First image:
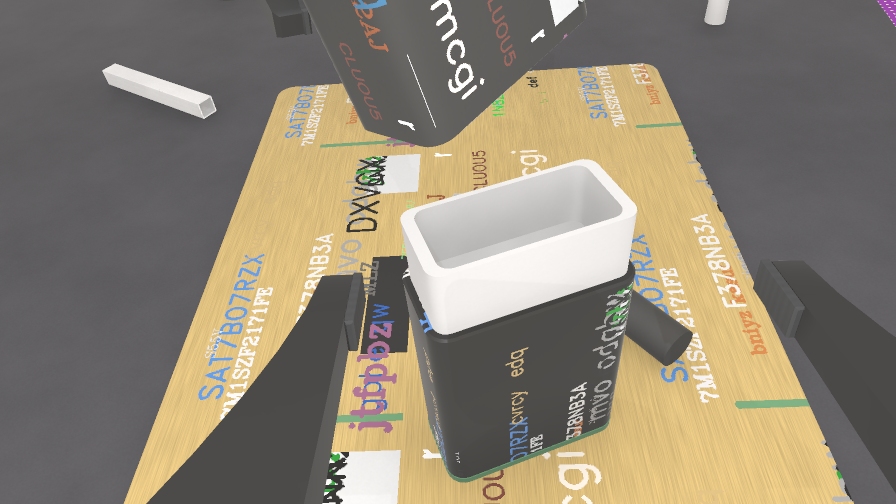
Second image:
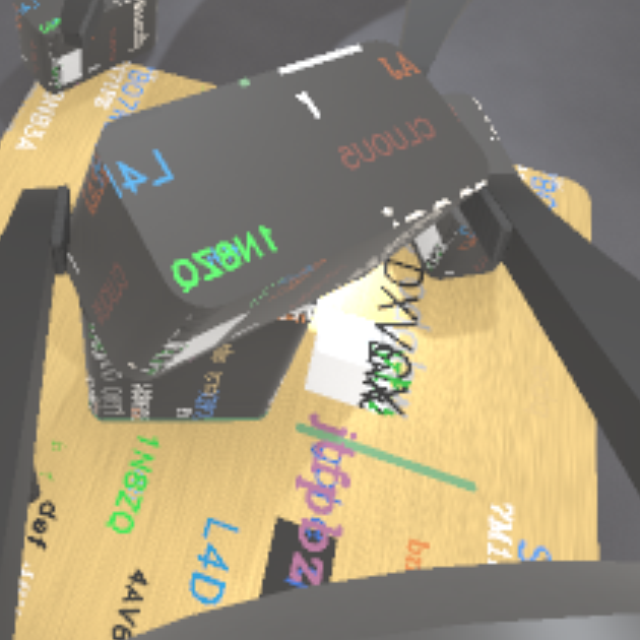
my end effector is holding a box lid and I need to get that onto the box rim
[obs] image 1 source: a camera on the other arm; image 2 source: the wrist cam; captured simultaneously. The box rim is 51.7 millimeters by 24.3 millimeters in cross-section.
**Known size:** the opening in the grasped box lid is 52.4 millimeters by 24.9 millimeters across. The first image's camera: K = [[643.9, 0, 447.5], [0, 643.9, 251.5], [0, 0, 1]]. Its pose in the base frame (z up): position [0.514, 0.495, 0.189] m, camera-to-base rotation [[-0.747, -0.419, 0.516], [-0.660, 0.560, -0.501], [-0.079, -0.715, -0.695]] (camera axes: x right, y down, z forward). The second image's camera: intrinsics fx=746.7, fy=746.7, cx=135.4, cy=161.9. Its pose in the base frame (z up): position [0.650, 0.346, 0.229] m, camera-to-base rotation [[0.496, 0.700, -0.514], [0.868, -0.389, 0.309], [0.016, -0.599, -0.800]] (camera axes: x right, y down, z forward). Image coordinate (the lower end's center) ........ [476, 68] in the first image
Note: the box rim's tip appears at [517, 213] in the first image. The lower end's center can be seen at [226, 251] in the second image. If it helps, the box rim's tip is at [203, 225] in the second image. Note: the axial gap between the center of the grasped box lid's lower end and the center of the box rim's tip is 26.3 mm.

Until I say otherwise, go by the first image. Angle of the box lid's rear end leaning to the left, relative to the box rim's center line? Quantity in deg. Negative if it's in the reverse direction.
14
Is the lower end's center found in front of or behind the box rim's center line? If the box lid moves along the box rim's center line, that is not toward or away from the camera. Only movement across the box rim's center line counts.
Behind
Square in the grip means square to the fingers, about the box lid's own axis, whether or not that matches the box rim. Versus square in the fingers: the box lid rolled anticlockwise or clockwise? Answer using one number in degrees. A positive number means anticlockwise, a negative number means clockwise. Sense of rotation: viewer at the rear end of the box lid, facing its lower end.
26
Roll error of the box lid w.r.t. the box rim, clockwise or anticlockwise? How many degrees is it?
Anticlockwise, 27°
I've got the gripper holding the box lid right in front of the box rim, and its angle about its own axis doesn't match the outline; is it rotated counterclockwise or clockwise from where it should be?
It's rotated 27° counterclockwise from where it should be.
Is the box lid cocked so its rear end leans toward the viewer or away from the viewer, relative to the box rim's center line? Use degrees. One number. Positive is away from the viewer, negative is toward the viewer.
1
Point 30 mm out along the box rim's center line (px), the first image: [516, 99]
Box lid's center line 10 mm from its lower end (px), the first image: [463, 28]
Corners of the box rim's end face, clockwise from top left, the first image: [396, 212], [591, 156], [643, 213], [428, 281]
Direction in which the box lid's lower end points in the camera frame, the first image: [0.31, 0.70, 0.65]
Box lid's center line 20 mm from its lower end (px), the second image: [270, 198]
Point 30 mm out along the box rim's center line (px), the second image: [218, 139]
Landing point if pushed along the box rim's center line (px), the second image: [211, 317]
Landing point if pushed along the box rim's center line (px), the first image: [481, 162]
